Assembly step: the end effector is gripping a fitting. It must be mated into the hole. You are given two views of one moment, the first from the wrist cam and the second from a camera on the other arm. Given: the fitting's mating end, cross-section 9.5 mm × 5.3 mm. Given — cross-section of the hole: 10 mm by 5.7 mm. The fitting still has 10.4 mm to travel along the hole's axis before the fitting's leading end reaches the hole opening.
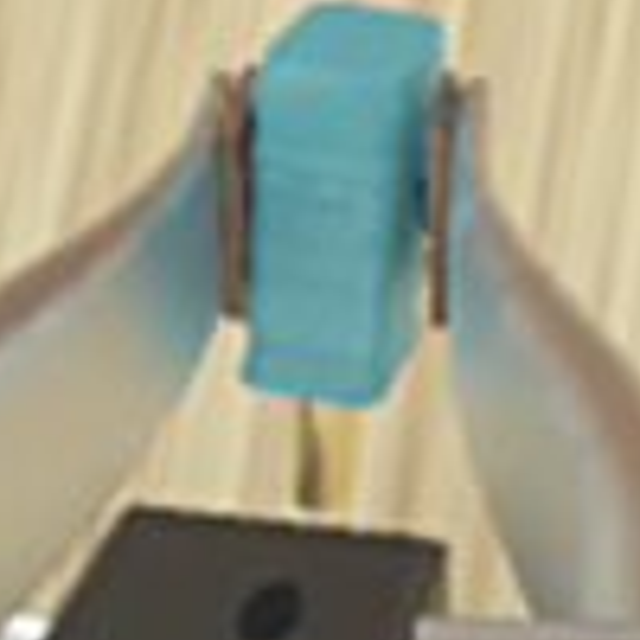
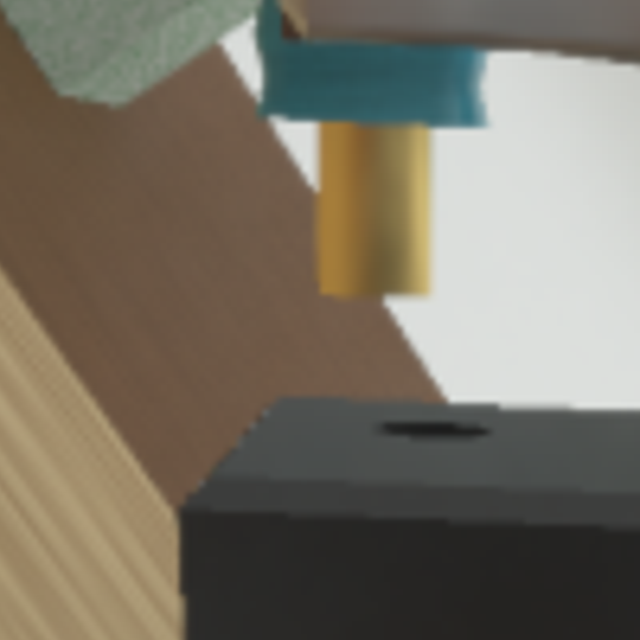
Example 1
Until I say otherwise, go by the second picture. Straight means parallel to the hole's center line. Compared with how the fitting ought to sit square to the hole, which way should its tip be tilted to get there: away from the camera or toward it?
Away from the camera
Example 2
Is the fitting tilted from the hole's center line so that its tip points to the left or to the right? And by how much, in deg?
0.4° left
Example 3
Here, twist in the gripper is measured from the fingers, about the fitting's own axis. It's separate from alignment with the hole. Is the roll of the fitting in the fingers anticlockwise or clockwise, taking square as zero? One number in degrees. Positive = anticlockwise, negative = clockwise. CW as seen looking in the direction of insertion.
-11.0
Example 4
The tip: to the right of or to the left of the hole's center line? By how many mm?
5 mm left
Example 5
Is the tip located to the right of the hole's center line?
no
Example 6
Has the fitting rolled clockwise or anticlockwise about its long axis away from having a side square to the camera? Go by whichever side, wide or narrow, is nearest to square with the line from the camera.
clockwise
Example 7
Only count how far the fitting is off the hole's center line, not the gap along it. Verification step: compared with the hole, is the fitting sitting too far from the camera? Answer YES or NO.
YES
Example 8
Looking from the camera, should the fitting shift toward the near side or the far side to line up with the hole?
Near side
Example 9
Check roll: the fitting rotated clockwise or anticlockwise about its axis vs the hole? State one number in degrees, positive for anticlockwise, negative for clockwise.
-2.5
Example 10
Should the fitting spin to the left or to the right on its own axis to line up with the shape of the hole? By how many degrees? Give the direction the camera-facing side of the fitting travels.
2.5° right
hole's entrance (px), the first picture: [271, 612]
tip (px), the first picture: [322, 485]
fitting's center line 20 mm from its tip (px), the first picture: [337, 287]
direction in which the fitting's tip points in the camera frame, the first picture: [-0.11, 0.92, 0.38]
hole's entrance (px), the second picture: [432, 430]
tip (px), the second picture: [375, 295]
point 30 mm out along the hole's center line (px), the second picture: [431, 55]
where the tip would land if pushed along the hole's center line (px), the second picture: [376, 418]
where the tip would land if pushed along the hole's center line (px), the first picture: [324, 583]
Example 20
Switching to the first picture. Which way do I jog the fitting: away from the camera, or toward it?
toward
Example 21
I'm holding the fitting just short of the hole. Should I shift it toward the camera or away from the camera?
I should shift it toward the camera.
